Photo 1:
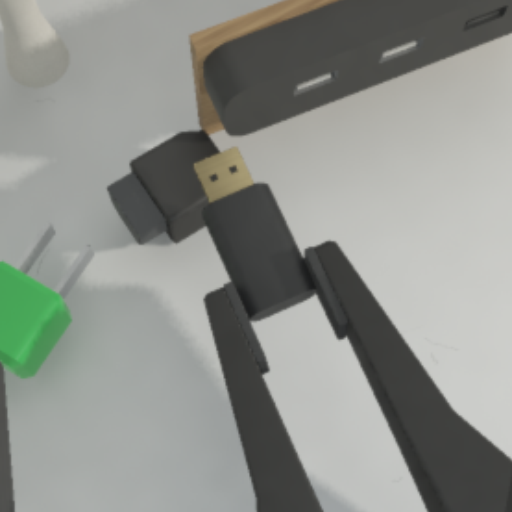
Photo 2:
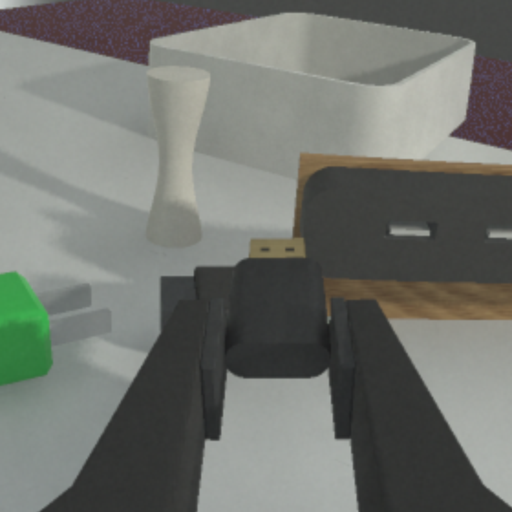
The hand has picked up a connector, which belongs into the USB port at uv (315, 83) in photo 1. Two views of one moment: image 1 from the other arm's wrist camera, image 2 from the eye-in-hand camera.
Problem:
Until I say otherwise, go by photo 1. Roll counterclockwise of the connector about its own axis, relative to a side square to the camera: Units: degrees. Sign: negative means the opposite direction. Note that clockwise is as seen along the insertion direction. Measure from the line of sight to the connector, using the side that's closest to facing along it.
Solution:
-4
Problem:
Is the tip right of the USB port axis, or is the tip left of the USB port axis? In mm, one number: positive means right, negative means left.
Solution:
-31.4
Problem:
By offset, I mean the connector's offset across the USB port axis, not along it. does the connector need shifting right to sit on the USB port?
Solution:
yes
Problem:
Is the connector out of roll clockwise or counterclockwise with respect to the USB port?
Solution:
counterclockwise
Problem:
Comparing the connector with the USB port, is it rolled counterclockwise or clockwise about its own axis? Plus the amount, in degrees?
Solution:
counterclockwise, 5 degrees
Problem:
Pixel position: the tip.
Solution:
(215, 158)
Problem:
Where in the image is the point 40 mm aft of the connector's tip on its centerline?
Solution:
(279, 296)
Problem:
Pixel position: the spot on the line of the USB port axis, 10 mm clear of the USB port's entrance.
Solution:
(332, 115)
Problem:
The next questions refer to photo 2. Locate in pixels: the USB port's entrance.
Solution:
(411, 230)
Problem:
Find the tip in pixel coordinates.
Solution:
(277, 246)
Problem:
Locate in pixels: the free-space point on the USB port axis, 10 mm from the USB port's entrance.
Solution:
(419, 250)
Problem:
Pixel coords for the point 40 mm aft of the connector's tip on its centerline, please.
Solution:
(277, 352)
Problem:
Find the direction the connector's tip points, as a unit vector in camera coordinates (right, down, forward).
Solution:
[0.02, -0.25, 0.97]
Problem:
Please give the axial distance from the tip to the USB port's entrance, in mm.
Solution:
8.8 mm
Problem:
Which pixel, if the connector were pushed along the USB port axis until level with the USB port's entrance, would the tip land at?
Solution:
(277, 229)
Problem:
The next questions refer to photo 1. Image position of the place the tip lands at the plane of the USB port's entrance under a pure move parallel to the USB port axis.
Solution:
(202, 129)
